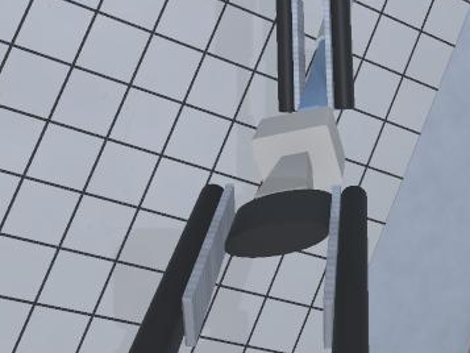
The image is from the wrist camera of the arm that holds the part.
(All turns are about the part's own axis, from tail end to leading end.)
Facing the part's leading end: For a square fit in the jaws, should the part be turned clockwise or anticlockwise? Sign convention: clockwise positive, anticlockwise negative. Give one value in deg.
-14
